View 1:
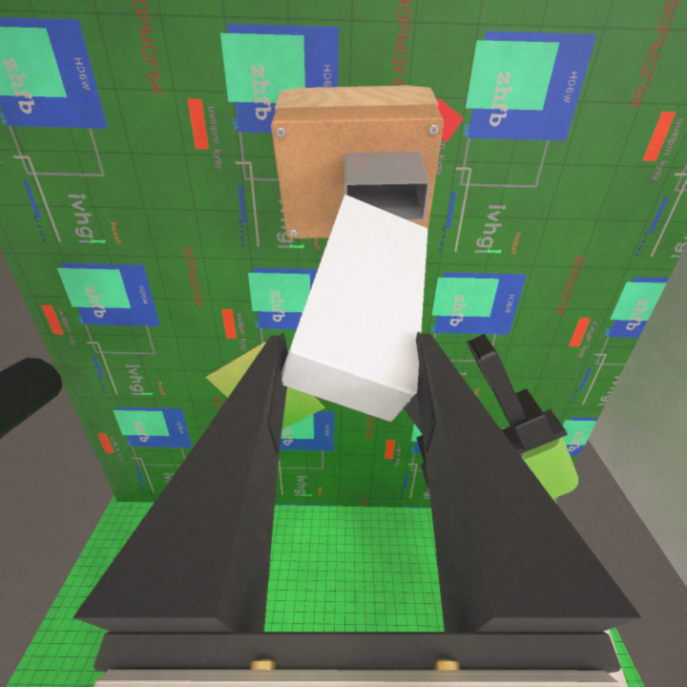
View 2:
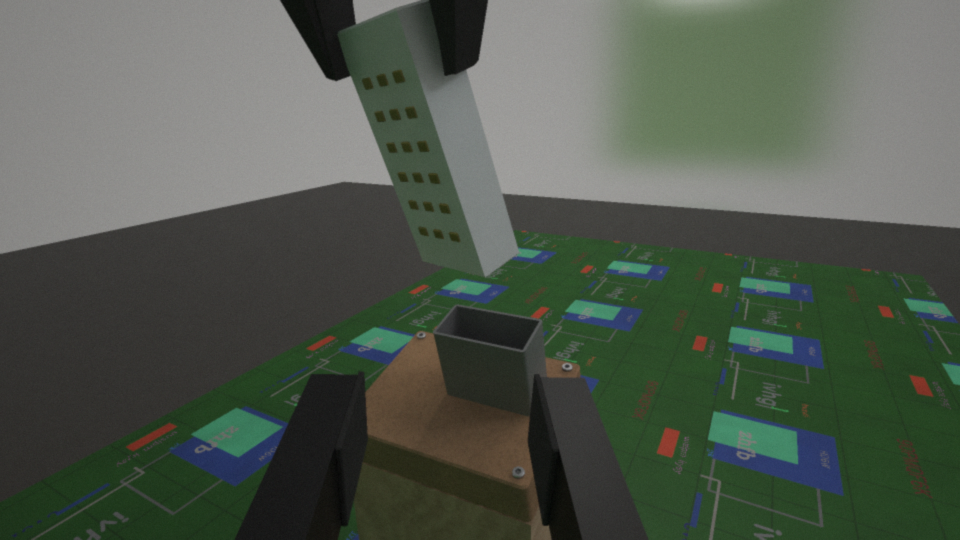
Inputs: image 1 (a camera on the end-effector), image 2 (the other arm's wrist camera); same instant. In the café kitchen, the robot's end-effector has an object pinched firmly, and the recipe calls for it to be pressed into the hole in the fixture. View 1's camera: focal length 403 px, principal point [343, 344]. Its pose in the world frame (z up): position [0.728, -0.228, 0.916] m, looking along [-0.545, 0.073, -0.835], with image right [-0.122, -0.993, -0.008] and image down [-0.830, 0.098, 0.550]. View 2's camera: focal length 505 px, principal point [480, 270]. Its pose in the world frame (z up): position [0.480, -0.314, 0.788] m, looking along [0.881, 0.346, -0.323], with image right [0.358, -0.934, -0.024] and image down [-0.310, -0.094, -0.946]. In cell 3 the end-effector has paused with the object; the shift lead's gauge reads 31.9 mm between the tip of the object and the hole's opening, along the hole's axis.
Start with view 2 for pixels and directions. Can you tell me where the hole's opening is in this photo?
[487, 326]
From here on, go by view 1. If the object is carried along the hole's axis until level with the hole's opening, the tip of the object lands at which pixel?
[375, 196]
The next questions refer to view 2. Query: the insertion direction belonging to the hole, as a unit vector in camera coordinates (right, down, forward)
[0.13, 0.85, 0.51]
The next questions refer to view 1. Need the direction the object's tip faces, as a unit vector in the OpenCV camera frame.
[0.17, -0.73, 0.66]
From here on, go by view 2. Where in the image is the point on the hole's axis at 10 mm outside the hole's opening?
[484, 308]
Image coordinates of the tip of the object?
[469, 258]
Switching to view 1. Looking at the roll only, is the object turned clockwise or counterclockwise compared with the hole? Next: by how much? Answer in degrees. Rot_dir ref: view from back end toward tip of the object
clockwise, 20 degrees
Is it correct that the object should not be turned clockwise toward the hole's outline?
Yes
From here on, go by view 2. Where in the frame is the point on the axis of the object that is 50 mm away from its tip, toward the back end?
[430, 144]
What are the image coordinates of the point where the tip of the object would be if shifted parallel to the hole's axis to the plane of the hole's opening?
[479, 319]
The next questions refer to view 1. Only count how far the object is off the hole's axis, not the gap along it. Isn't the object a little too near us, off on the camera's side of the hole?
Yes
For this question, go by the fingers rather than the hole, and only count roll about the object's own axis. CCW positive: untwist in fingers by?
+20°
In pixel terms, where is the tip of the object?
[378, 228]
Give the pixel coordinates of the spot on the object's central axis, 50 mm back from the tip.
[364, 296]
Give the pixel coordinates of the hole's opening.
[386, 202]
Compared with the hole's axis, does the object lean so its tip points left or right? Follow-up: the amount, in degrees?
right, 10 degrees
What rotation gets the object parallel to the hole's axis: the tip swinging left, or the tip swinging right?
left
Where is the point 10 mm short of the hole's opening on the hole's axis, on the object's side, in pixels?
[387, 212]
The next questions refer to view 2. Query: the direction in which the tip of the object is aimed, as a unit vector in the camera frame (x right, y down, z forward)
[0.29, 0.85, 0.44]
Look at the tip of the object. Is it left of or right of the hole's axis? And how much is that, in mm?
left, 3.0 mm
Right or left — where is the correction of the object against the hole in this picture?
Right
